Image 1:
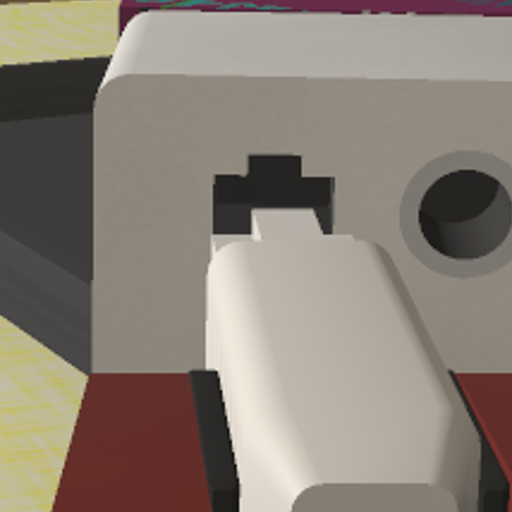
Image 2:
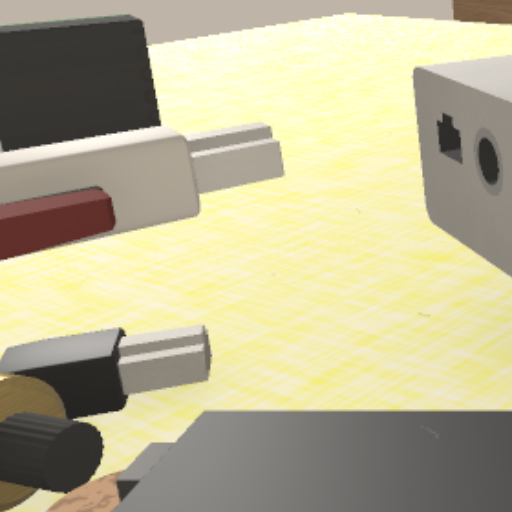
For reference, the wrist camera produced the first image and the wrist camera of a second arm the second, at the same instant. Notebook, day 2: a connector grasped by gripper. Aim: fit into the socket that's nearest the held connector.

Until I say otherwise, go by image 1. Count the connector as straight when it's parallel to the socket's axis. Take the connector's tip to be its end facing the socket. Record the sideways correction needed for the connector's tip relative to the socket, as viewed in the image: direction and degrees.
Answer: Right, 6°
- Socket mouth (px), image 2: (449, 141)
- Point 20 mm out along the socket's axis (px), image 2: (351, 158)
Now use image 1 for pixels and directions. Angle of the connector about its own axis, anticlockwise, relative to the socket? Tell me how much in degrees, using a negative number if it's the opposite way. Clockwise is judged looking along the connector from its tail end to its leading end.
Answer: 0
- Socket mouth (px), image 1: (273, 210)
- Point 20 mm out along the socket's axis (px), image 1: (271, 266)
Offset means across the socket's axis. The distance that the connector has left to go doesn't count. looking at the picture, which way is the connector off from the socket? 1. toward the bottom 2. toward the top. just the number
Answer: 2
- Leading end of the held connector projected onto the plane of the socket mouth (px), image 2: (449, 123)
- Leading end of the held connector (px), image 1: (280, 271)
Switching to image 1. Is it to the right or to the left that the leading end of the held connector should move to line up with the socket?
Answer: Left
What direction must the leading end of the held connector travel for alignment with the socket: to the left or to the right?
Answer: Left
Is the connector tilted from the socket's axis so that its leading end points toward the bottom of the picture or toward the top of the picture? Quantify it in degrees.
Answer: Up, 1 deg
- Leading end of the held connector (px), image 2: (271, 152)
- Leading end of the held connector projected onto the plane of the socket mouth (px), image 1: (281, 172)
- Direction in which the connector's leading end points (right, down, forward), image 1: [0.00, -0.30, 0.95]
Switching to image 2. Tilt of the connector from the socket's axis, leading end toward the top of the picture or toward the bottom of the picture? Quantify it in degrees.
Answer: Up, 2 deg
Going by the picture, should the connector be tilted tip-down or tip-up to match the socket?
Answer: tip-down
